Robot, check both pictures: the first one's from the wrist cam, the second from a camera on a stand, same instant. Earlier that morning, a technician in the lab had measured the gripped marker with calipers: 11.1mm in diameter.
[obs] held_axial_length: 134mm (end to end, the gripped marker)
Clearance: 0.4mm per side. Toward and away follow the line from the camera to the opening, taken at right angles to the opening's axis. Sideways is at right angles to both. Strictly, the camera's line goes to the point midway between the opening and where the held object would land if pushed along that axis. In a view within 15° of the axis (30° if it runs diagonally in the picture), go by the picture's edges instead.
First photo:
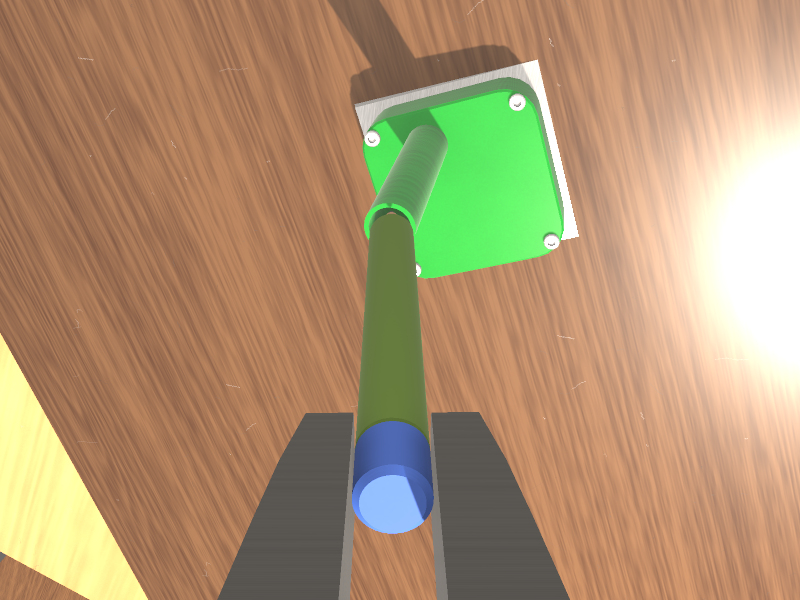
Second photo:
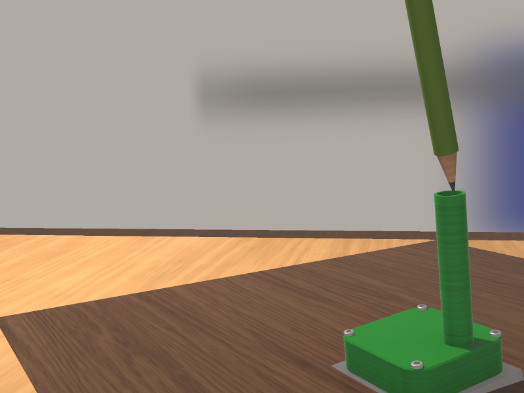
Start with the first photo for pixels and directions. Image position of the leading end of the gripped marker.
(391, 212)
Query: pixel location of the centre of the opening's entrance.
(389, 227)
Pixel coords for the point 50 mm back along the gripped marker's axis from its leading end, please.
(391, 278)
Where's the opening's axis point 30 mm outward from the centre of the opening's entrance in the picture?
(368, 274)
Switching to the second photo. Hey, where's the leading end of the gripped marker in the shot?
(453, 190)
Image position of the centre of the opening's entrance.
(449, 193)
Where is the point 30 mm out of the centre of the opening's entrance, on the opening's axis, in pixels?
(445, 130)
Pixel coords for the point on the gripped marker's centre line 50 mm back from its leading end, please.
(434, 87)
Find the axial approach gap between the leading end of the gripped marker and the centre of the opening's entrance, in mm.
2.1 mm
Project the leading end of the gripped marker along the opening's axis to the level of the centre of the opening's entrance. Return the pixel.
(453, 195)
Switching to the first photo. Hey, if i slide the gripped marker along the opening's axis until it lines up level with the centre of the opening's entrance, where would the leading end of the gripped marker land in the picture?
(392, 209)
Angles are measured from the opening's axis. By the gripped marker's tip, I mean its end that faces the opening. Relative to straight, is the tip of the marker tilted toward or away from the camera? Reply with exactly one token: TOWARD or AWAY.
AWAY
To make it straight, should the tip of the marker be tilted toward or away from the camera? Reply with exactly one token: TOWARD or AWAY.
TOWARD
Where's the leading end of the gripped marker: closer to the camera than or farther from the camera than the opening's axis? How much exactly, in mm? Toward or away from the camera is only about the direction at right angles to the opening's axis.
closer, 5.3 mm
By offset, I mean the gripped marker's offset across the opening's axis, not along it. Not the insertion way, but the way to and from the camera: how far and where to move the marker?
5.3 mm farther from the camera
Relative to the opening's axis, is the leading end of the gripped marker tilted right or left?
left
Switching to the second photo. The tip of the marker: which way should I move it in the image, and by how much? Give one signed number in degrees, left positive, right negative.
6°
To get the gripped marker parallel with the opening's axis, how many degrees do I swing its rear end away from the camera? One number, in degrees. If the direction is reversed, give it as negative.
9
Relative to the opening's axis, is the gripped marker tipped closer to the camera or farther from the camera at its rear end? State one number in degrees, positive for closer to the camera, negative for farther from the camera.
9
